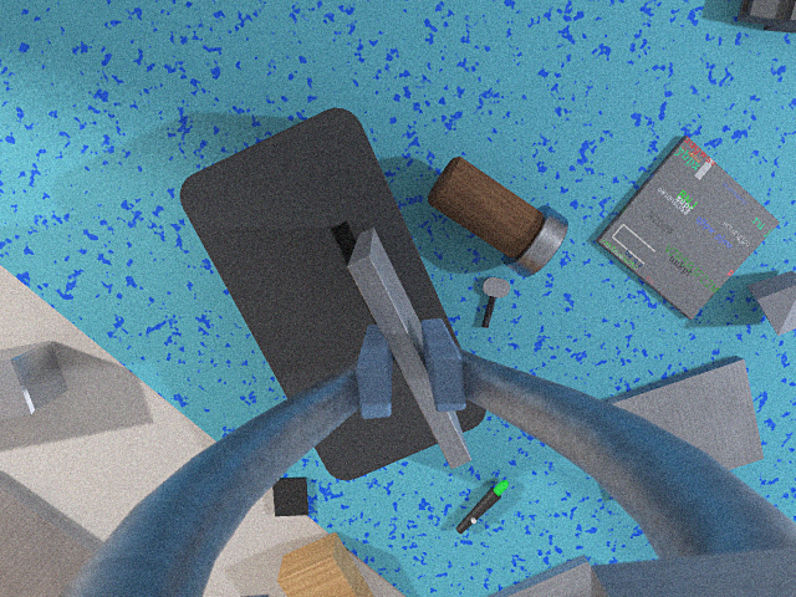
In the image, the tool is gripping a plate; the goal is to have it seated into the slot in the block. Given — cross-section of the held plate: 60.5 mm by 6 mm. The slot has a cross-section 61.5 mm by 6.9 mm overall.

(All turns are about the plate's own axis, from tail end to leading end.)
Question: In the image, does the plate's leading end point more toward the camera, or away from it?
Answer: Away
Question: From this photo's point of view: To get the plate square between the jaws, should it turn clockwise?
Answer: Yes
